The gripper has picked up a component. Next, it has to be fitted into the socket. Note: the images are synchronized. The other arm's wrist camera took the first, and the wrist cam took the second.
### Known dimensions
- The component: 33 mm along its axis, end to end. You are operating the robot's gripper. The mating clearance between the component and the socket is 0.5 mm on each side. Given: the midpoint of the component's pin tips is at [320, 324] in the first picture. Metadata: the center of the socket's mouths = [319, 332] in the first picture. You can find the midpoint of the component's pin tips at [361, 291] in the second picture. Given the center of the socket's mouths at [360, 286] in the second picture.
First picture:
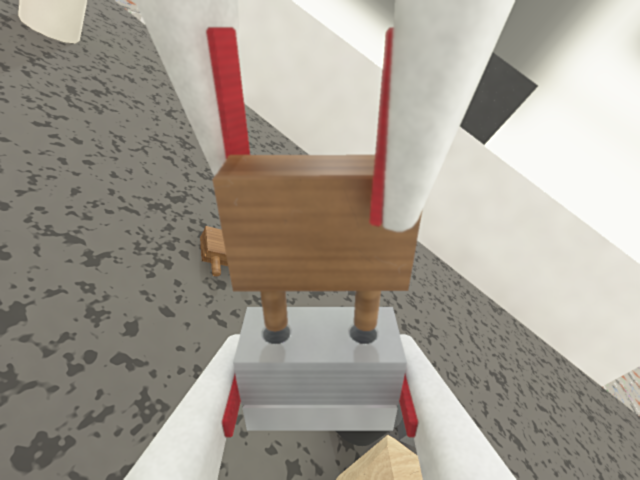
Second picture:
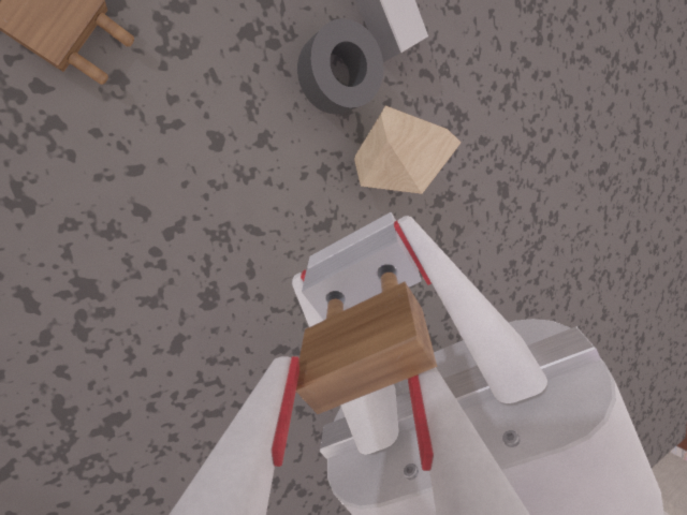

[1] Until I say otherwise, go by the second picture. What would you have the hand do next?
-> It's lined up and straight, so slide it straight in.

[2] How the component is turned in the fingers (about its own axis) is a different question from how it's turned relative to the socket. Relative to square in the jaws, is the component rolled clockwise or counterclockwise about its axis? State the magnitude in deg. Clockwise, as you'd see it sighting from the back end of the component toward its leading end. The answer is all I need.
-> 31 degrees counterclockwise
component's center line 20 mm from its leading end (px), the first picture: [320, 239]
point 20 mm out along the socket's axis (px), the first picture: [319, 250]
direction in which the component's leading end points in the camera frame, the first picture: [0.00, 0.84, 0.54]
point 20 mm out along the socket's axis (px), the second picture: [361, 330]
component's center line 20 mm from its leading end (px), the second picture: [362, 337]
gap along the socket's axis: 2.5 mm
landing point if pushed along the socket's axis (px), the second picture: [361, 287]
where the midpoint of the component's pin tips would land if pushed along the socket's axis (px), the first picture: [320, 333]
